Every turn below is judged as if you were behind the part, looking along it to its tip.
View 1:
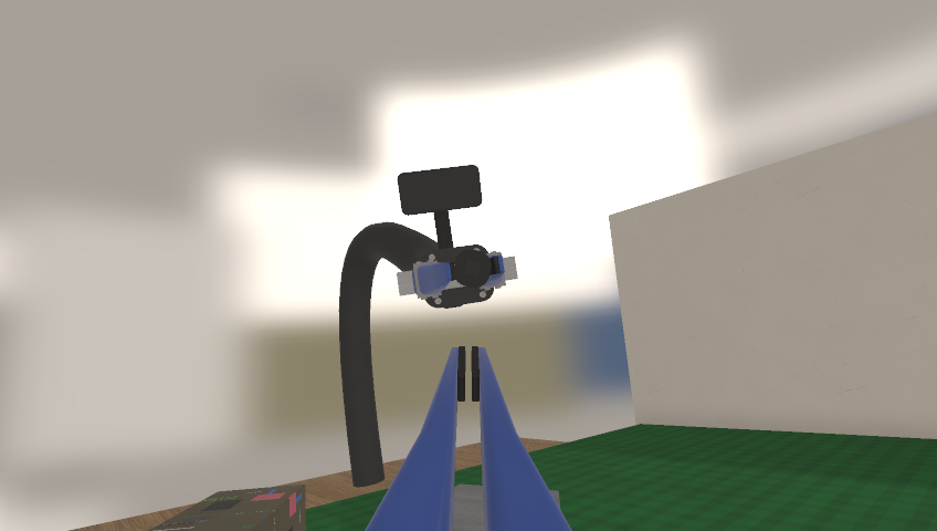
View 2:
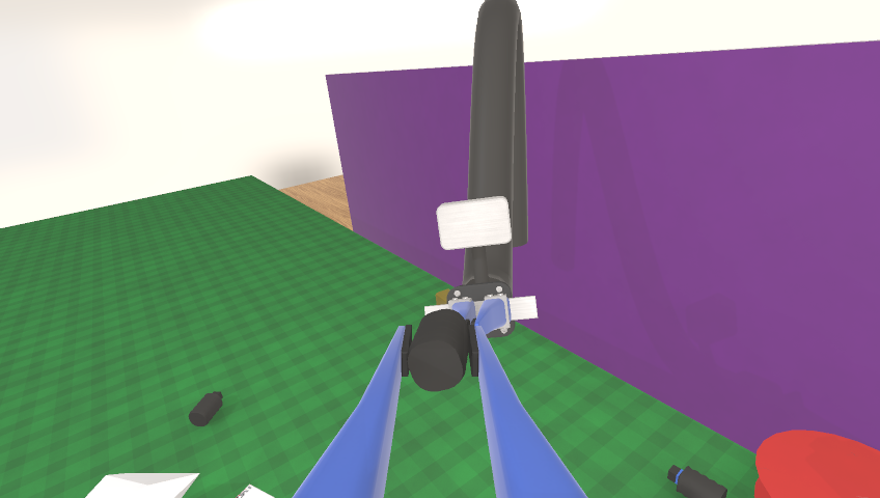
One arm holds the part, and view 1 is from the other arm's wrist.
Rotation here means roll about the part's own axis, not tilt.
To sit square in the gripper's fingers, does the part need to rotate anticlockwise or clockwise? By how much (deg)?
clockwise, 19°
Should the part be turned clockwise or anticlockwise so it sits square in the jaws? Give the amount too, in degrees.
clockwise, 19°
